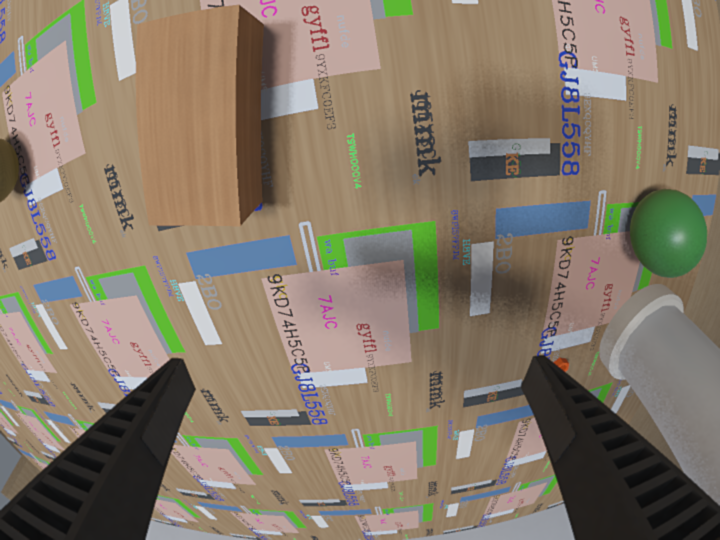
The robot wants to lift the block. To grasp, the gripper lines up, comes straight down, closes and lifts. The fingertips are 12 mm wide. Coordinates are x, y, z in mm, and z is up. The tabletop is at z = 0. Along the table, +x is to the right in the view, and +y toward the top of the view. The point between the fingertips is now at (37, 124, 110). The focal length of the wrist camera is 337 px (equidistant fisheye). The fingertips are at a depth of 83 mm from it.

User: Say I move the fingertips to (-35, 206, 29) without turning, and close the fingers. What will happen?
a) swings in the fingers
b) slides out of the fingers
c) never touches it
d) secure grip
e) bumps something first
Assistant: d
